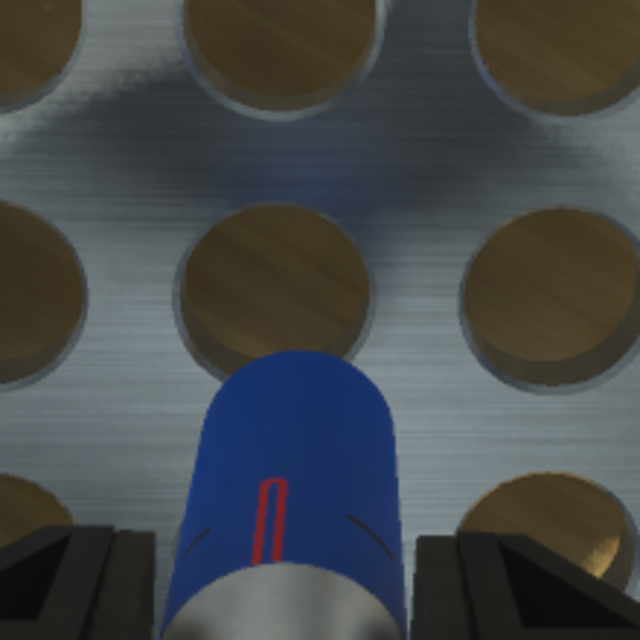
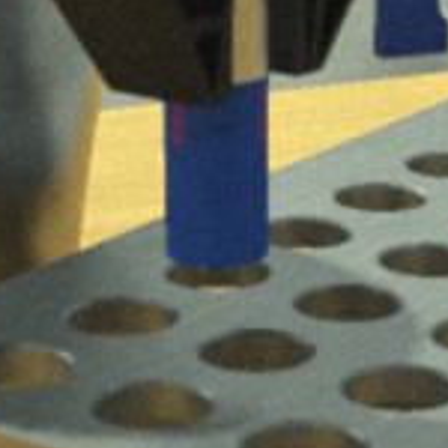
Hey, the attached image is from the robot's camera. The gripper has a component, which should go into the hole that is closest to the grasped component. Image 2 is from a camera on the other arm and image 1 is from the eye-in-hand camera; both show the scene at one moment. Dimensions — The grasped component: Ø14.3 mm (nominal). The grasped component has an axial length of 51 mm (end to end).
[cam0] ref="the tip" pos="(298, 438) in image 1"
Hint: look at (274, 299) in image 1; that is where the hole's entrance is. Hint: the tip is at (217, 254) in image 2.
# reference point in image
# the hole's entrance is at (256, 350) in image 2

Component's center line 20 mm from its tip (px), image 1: (286, 613)
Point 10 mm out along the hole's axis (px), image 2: (256, 283)
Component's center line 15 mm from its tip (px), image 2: (216, 149)
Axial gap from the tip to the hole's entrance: 14 mm
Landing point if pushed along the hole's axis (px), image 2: (218, 348)
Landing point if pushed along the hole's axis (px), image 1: (302, 354)
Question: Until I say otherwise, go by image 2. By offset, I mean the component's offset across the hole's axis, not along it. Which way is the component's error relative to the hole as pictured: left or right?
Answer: Left
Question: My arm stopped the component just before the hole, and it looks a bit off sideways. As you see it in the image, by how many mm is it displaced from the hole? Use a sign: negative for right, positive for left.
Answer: +5 mm
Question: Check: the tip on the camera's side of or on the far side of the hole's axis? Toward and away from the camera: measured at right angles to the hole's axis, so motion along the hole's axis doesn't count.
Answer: Far side
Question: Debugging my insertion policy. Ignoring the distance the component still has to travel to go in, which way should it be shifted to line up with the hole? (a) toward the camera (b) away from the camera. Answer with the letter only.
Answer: a
